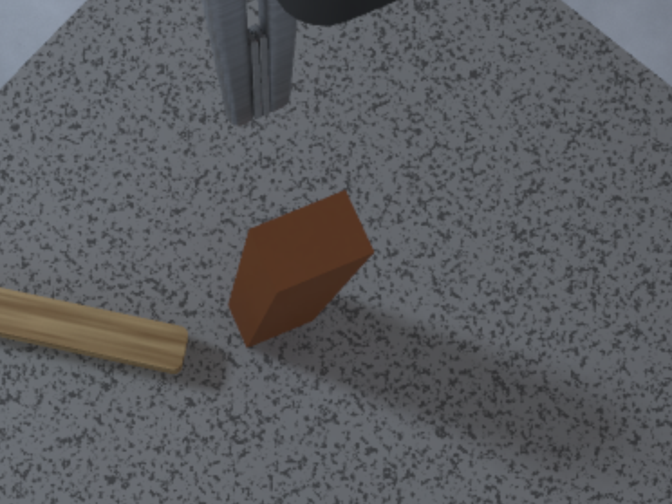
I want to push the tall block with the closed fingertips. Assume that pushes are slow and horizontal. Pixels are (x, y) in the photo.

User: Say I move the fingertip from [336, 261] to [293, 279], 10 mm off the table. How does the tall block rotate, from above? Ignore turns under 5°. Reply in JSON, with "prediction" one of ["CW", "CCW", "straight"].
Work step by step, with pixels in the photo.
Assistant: In the photo, it goes mostly left.
The center of mass is at [286, 283]. Projected to the push's height, it's at [272, 308].
The push's line passes above the center of mass.
Pushing left, above the center of mass, turns it counterclockwise.
Answer: {"prediction": "CCW"}
